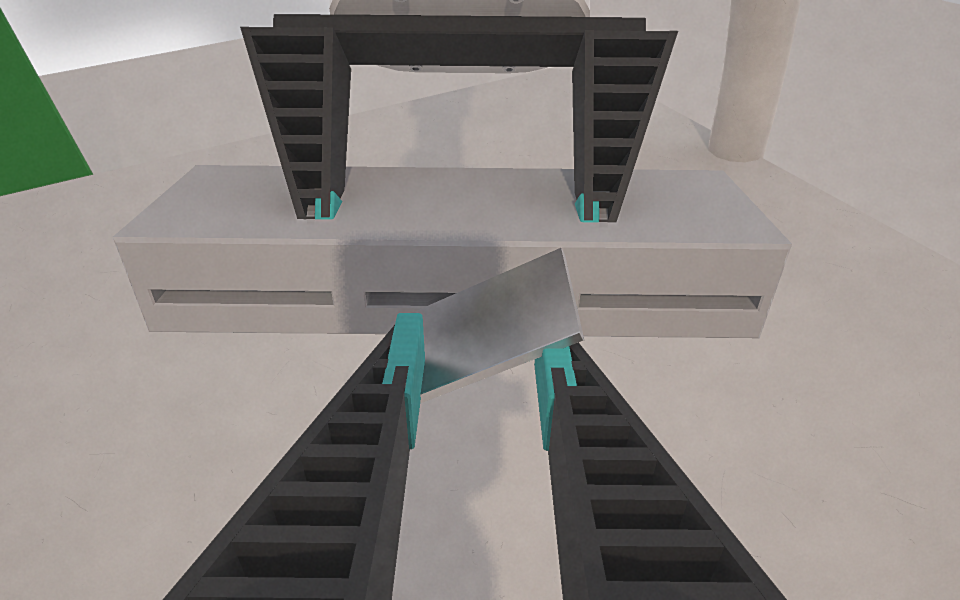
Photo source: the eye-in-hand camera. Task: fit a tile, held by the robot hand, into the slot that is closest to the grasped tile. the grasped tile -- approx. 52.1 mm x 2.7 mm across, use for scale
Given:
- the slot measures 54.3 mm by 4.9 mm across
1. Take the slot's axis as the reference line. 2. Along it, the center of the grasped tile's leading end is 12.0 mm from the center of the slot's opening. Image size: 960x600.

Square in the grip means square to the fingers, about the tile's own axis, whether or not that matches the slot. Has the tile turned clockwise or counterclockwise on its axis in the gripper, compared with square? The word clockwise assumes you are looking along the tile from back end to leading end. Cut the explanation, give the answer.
Counterclockwise
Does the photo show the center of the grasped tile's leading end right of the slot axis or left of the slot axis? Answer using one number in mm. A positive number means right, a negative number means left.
5
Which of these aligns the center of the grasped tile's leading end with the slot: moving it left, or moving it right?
Left
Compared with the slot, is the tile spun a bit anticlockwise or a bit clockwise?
anticlockwise
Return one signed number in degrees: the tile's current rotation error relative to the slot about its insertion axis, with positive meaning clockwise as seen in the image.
-28
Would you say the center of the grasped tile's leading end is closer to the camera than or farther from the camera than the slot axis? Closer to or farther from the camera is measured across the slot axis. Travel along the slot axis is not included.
Closer
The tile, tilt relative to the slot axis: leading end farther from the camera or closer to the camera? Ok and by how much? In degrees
1° closer
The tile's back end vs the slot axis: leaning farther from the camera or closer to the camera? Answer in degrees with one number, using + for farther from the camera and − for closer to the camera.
1
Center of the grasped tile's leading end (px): (474, 289)
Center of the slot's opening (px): (455, 300)
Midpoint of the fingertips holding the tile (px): (480, 339)
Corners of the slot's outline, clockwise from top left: (365, 292), (546, 294), (545, 308), (366, 306)
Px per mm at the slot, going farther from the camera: 2.8
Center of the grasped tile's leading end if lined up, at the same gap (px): (454, 323)
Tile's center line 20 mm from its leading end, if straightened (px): (473, 333)
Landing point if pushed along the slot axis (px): (475, 267)
